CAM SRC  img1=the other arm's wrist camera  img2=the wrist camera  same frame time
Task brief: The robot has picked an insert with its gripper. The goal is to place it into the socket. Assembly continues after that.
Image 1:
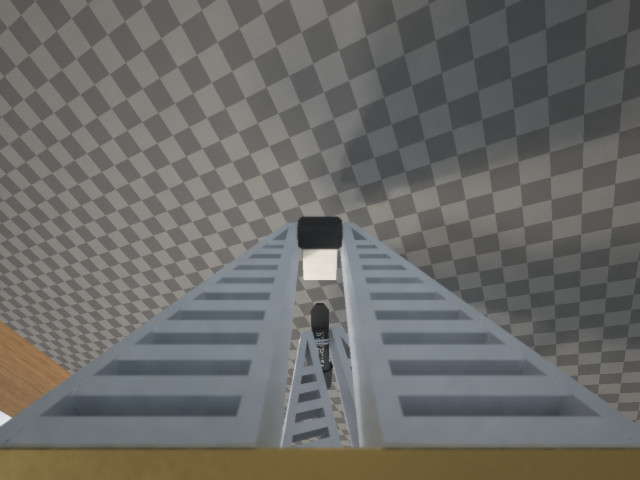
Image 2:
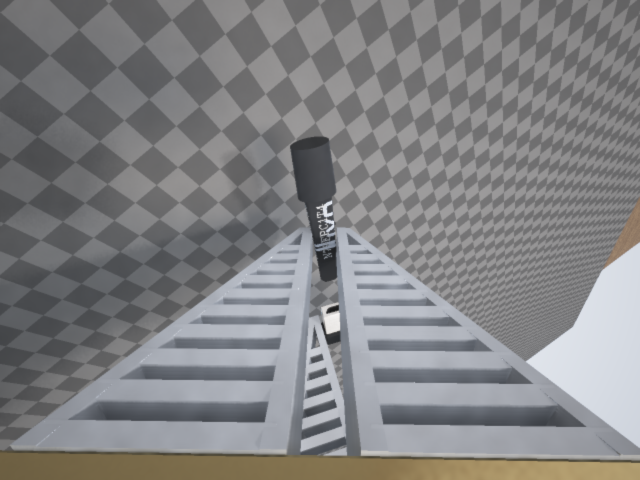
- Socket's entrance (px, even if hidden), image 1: (319, 275)
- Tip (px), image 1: (319, 304)
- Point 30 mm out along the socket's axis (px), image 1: (319, 327)
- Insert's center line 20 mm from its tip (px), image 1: (320, 334)
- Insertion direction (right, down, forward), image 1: [0.00, -0.85, -0.53]
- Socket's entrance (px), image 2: (334, 308)
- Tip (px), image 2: (330, 279)
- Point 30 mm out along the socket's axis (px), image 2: (329, 266)
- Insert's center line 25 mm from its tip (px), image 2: (323, 237)
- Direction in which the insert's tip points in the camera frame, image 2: [0.12, 0.72, 0.69]
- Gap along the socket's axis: 18.2 mm
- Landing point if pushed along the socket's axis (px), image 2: (333, 303)
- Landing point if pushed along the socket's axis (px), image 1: (319, 270)
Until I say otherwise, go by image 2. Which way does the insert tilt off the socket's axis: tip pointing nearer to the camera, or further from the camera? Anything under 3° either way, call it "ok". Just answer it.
ok
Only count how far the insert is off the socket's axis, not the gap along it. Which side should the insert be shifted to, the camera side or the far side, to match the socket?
The camera side, 2.7 mm.
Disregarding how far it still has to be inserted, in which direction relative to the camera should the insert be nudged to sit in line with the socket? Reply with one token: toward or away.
toward
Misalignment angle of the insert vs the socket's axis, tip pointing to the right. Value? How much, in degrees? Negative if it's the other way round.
1
